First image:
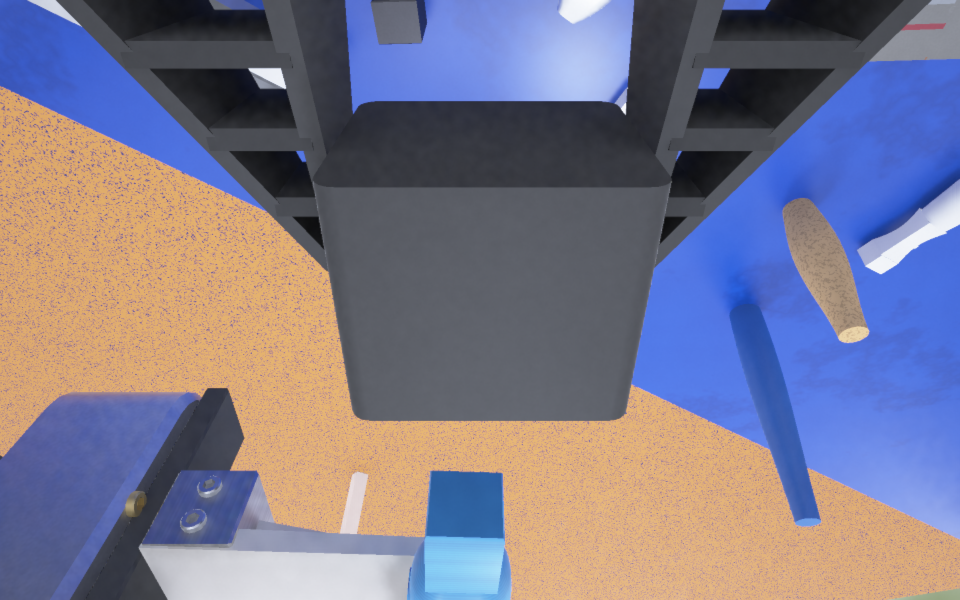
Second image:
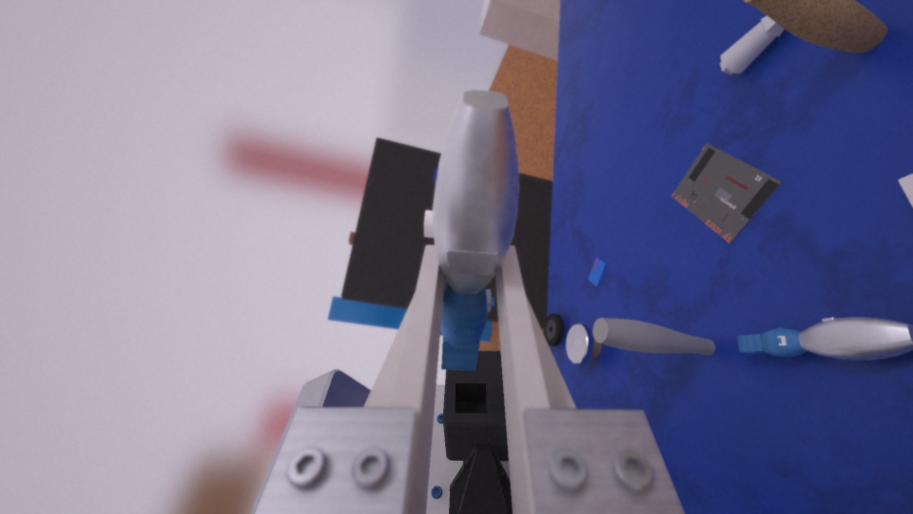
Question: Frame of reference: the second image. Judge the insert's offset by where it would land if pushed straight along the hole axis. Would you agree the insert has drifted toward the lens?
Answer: No
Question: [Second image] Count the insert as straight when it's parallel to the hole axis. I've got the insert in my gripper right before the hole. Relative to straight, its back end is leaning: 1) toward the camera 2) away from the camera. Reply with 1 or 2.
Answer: 1
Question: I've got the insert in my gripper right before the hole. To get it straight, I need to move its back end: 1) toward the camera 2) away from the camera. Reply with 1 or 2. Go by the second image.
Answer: 2
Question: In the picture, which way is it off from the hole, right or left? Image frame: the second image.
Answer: left
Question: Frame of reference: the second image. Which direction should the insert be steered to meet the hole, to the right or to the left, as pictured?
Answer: It should be steered to the right.
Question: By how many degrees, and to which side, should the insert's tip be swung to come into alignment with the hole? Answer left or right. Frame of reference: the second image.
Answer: 4 degrees, right
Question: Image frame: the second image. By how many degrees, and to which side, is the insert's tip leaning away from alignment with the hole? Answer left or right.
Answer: 4 degrees, left
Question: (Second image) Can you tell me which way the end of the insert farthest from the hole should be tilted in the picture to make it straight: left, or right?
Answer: Left
